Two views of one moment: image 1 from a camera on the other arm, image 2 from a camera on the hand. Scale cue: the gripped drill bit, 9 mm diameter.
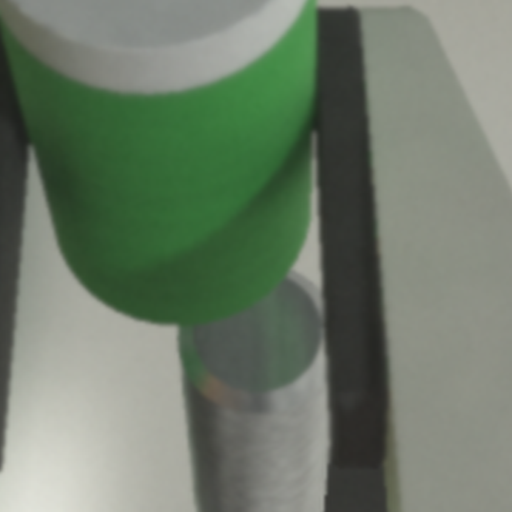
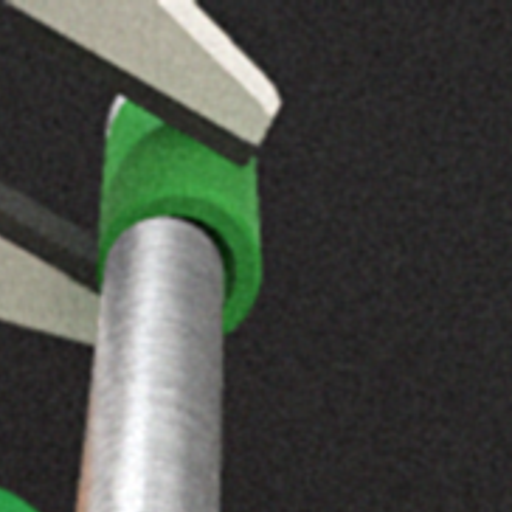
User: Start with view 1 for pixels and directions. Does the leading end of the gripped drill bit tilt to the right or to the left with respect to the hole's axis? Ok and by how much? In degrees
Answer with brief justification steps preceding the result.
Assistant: Leading end at (257, 330)
30 mm back along its center line: (258, 497)
If it were straight, that would be at (264, 490)
The difference has a component of 5.9 px to the left
At about 14.47 px/mm, that's 5.9 / 14.47 = 0.4 mm
Its back end leans asin(0.4 / 30) = 1° that way, so its leading end points to the right
Answer: right, 1°

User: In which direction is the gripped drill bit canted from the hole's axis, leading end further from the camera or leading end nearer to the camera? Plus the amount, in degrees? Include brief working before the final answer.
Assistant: Leading end at (257, 330)
30 mm back along its center line: (258, 497)
If it were straight, that would be at (264, 490)
The difference has a component of 6.9 px nearer to the camera
At about 14.34 px/mm, that's 6.9 / 14.34 = 0.5 mm
Its back end leans asin(0.5 / 30) = 1° that way, so its leading end points further from the camera
Answer: further, 1°

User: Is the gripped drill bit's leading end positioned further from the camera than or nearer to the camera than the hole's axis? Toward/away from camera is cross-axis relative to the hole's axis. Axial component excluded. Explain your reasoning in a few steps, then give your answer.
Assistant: View 1: leading end at (257, 330), hole at (182, 207)
View 2: leading end at (164, 272), hole at (179, 273)
Let g be the gap along the axis, d the offset away from view 1's camera, and s the offset to the right in view 1
s ≈ 3.5 mm
In view 1 it looks 7.3 mm out along the axis: 0.43 g - 0.9 d + 0.04 s = 7.3
In view 2 it looks -0.1 mm out along the axis: 0.41 g + 0.44 d - 0.8 s = -0.1
Solving: g = 10.0 mm, d = -3.2 mm
Answer: nearer

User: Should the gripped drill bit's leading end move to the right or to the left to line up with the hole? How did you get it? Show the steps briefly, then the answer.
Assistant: Leading end at (257, 330), hole at (182, 207)
Gap along the axis ≈ 10.0 mm
Pushed straight in, it lands at (254, 258)
Its miss has a component of 68.2 px to the right
Scale that way ≈ 19.47 px/mm
Offset = 68.2 / 19.47 = 3.5 mm
Answer: left
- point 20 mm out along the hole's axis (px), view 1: (198, 346)
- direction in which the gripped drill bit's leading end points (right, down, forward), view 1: [0.00, -0.53, -0.85]
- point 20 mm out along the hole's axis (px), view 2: (178, 393)
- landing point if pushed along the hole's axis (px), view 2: (165, 216)
